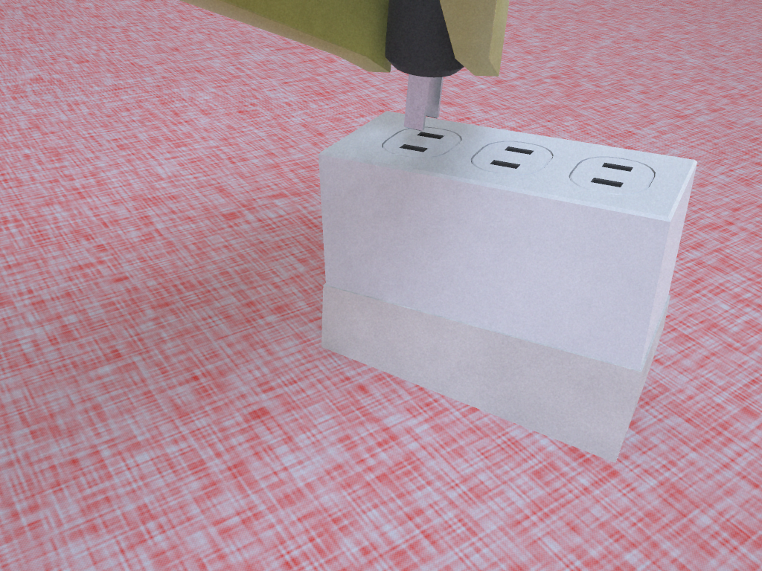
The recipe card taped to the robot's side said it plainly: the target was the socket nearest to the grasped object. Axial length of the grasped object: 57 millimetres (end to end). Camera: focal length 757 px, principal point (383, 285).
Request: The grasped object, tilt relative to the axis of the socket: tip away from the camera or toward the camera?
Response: Away
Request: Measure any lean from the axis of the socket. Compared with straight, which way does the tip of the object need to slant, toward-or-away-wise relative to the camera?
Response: Toward the camera
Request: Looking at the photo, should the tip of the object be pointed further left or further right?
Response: It should be pointed further right.
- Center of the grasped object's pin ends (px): (421, 122)
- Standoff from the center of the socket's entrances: 6.7 mm
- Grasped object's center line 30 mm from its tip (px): (431, 26)
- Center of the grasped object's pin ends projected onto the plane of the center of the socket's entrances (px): (421, 142)
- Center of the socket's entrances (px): (422, 141)
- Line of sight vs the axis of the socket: 70°
